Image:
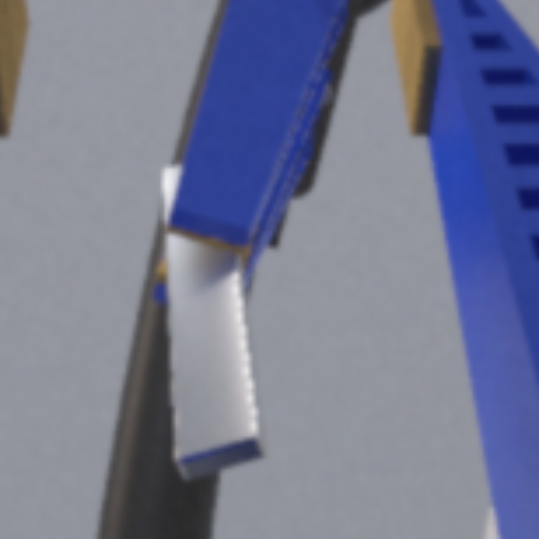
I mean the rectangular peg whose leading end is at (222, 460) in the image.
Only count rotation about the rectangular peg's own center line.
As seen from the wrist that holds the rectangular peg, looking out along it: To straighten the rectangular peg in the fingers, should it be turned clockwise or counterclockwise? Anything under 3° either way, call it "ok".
counterclockwise
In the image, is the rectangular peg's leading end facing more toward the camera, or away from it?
toward
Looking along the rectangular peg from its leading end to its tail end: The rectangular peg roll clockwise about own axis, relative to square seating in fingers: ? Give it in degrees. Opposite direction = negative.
-27
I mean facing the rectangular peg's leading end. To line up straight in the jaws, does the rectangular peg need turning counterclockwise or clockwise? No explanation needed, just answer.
clockwise
